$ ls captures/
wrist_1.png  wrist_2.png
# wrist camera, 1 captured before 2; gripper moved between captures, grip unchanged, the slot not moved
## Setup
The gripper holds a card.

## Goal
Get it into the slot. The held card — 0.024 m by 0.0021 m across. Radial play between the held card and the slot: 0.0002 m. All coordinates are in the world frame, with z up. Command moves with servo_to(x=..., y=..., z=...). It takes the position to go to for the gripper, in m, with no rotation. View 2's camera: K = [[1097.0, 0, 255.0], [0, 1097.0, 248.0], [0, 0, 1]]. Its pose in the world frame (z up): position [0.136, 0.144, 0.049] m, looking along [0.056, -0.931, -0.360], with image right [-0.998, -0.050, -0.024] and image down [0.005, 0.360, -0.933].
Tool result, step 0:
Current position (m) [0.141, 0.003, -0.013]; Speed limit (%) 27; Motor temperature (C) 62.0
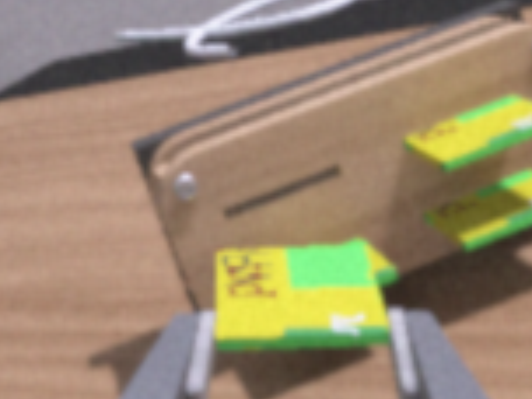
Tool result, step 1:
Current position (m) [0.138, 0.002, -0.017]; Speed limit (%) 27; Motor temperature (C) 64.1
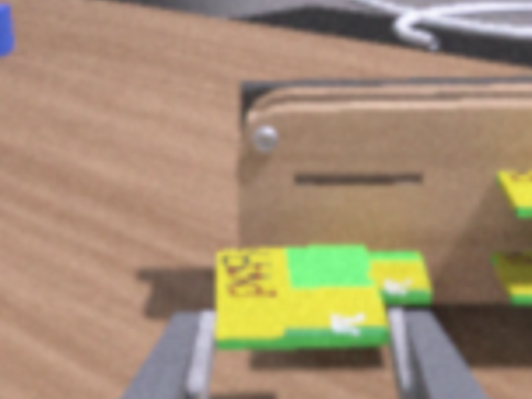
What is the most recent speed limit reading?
27%

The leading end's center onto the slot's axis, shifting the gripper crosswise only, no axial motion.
servo_to(x=0.125, y=0.002, z=-0.014)
